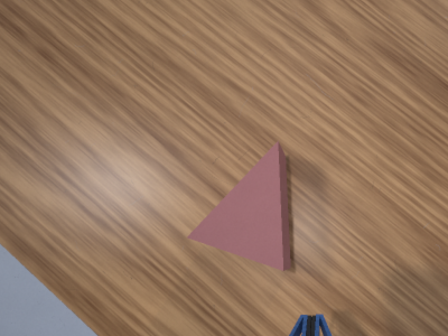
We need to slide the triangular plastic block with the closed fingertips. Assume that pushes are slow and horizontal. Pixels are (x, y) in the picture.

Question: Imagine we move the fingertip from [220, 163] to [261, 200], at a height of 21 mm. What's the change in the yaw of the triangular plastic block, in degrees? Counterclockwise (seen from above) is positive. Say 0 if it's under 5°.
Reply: -33
